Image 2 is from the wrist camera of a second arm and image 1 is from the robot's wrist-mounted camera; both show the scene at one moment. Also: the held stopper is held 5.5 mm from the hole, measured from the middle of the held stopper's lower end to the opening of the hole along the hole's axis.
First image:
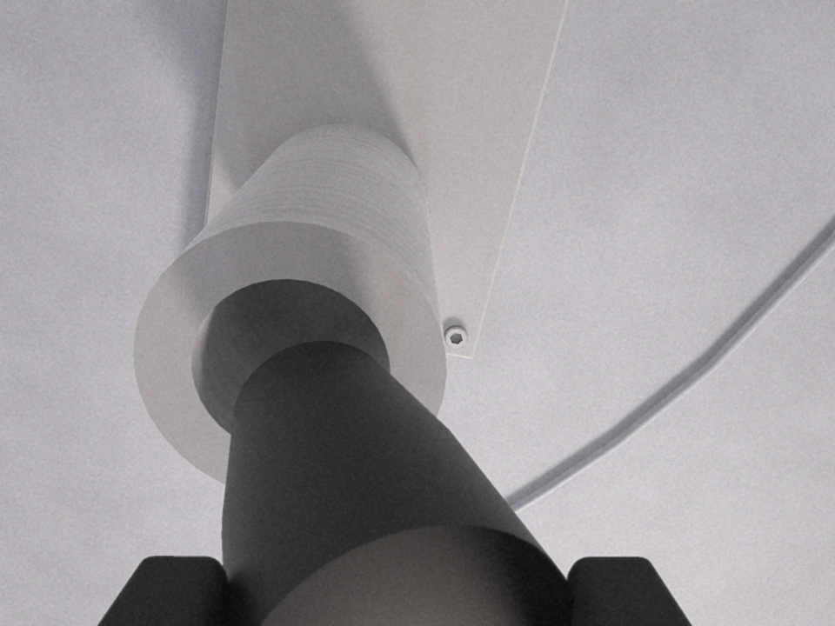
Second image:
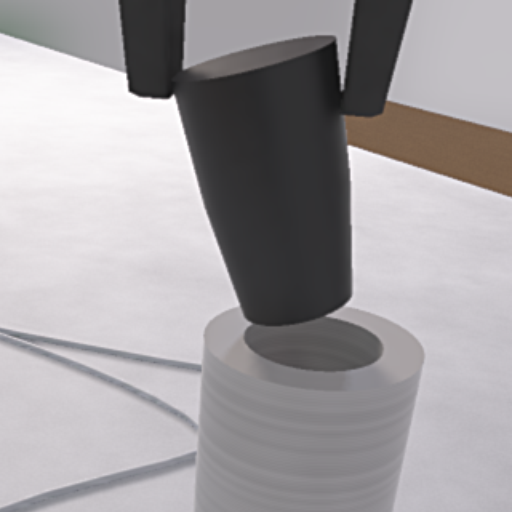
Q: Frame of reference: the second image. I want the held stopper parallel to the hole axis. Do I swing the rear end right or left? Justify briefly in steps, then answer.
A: Tip at (297, 302)
30 mm back along its center line: (263, 118)
If it were straight, that would be at (319, 113)
The difference has a component of 55.5 px left
At about 6.59 px/mm, that's 55.5 / 6.59 = 8.4 mm
Its rear end leans asin(8.4 / 30) = 16° that way, so its tip points right
=> right

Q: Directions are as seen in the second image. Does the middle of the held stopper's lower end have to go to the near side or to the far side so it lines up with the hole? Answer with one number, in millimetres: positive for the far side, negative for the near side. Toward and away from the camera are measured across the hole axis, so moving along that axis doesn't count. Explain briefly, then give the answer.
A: The second image: tip at (297, 302), hole at (313, 341)
The first image: tip at (316, 416), hole at (291, 372)
Let g be the gap along the axis, d the offset away from the second image's camera, and s the offset to the right in the second image
s ≈ -3.5 mm
In the second image it looks 6.1 mm out along the axis: 0.92 g + 0.39 d = 6.1
In the first image it looks 4.0 mm out along the axis: 0.47 g + 0.84 d + 0.27 s = 4.0
Solving: g = 5.4 mm, d = 2.9 mm
=> -2.9

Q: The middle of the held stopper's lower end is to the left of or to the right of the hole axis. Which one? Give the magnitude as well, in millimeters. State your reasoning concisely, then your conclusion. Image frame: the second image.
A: Tip at (297, 302), hole at (313, 341)
Gap along the axis ≈ 5.5 mm
Pushed straight in, it lands at (293, 332)
Its miss has a component of 20.6 px left
Scale that way ≈ 5.84 px/mm
Offset = 20.6 / 5.84 = 3.5 mm
=> 3.5 mm left
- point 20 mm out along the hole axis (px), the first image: (261, 467)
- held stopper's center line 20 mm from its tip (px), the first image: (355, 518)
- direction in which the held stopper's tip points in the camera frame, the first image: [-0.30, -0.35, 0.89]
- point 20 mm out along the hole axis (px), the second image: (328, 223)
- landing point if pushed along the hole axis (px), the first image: (321, 393)

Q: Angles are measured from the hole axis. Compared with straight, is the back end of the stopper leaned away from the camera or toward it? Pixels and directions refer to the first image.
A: Toward the camera

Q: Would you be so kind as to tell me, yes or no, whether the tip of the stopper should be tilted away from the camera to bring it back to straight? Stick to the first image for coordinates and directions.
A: No
